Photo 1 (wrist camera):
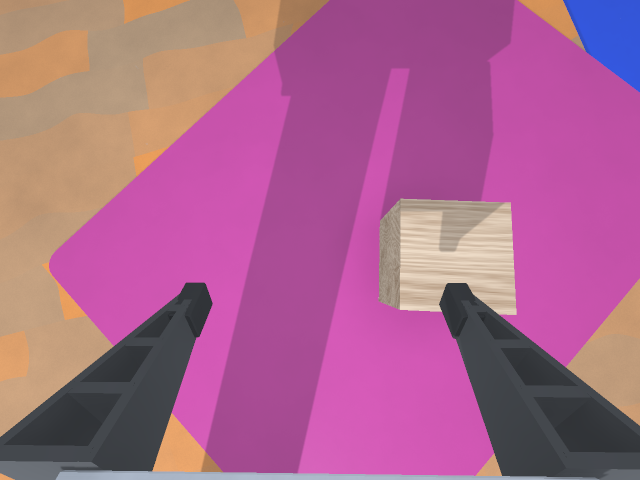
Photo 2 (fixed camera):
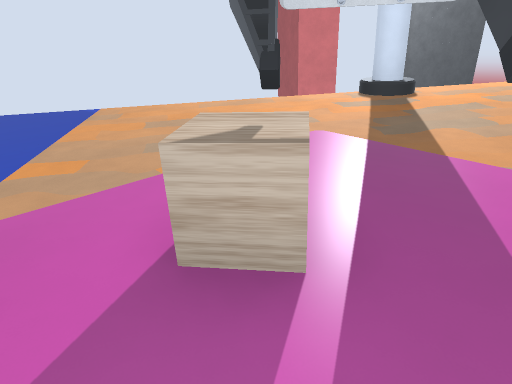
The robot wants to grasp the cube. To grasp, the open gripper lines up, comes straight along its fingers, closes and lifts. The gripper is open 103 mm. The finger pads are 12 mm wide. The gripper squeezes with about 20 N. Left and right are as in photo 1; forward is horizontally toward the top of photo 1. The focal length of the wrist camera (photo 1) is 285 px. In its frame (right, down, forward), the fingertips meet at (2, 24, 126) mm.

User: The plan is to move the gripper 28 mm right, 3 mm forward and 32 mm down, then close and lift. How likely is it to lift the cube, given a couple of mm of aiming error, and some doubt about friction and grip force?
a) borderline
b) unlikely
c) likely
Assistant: b

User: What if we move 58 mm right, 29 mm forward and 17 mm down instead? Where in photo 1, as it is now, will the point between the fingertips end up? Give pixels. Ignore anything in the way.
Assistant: (437, 235)

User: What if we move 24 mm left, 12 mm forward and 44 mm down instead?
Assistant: (286, 269)

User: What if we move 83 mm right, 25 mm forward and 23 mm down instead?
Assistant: (480, 243)

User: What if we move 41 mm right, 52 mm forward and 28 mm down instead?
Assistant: (396, 198)

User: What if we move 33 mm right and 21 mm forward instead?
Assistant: (399, 246)

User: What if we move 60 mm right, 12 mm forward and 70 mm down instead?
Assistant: (412, 271)

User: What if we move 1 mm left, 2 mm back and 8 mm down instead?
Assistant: (323, 298)

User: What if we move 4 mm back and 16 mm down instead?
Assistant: (325, 300)
